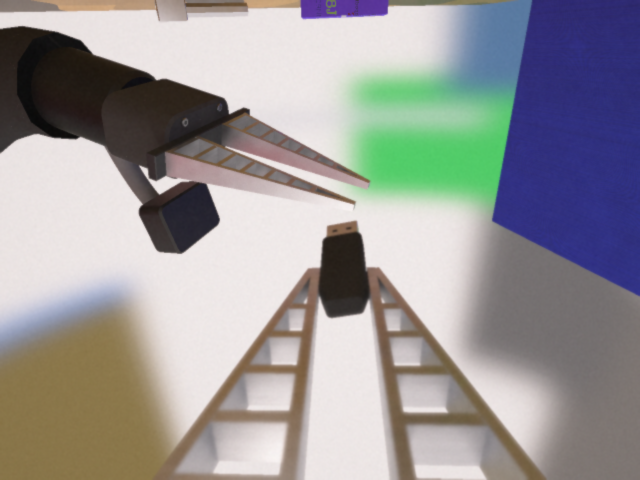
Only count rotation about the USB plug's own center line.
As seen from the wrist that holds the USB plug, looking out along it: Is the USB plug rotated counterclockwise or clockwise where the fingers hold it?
counterclockwise
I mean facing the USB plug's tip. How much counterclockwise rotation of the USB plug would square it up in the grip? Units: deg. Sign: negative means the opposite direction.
11
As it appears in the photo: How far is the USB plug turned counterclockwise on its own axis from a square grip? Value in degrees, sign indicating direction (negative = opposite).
11
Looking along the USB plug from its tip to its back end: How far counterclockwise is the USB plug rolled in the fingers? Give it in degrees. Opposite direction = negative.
-11
